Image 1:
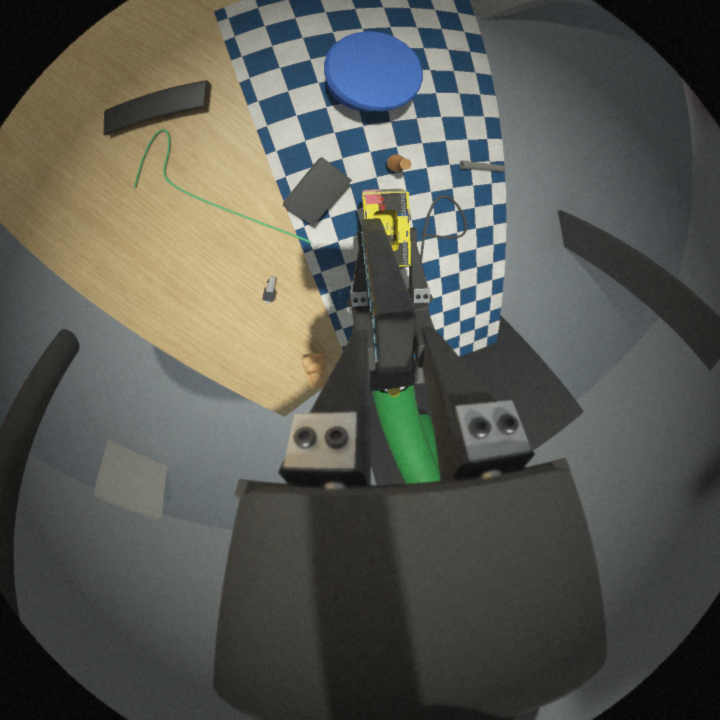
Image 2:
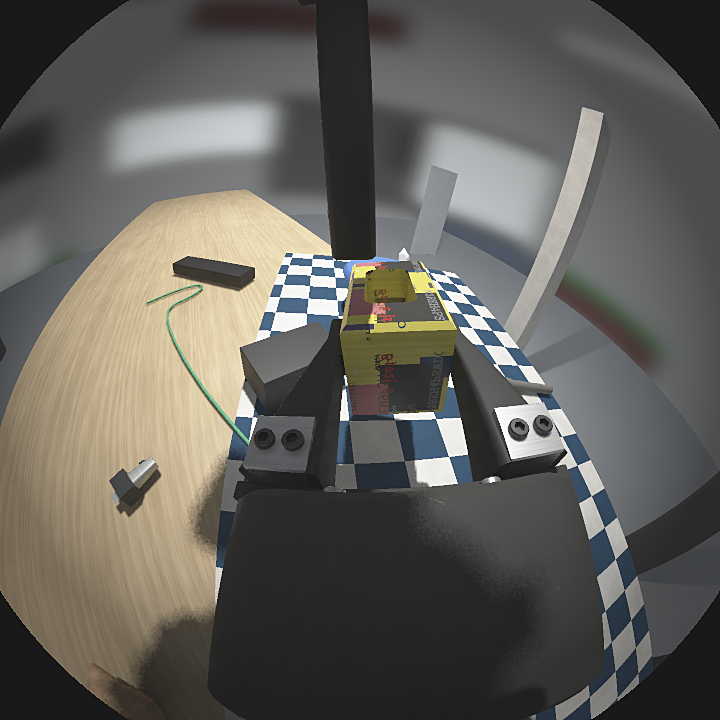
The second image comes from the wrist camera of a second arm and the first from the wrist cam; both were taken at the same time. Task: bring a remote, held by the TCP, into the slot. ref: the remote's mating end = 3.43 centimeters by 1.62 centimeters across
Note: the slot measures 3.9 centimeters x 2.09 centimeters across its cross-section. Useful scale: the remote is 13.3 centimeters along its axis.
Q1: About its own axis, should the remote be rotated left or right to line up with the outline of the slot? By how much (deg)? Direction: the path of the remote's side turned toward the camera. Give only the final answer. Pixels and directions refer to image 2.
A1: 0°

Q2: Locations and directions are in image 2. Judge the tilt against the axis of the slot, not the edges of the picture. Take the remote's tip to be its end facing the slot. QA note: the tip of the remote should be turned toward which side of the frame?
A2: Right

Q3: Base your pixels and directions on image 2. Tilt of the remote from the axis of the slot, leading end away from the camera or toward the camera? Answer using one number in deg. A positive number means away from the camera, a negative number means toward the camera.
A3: +4

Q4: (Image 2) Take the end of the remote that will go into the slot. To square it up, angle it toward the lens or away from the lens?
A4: Toward the lens

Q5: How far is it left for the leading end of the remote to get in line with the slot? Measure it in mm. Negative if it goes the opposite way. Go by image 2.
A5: -12.8

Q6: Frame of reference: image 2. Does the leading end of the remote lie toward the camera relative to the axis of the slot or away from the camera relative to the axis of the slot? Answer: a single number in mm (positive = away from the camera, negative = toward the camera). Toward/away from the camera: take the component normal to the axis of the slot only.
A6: 0.0

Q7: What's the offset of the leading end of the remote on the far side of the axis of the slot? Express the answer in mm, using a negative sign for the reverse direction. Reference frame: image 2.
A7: 0.0
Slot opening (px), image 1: [386, 231]
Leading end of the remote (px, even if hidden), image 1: [372, 237]
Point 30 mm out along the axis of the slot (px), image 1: [389, 240]
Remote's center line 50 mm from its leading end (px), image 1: [378, 262]
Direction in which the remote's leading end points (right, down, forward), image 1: [-0.04, -0.72, 0.70]
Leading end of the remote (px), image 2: [356, 246]
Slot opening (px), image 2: [388, 283]
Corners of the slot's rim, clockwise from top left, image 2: [365, 270], [406, 268], [418, 301], [363, 304]
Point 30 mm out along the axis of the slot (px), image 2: [385, 216]
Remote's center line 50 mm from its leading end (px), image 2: [350, 126]
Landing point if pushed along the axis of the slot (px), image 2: [359, 285]
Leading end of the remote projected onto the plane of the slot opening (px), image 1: [372, 232]
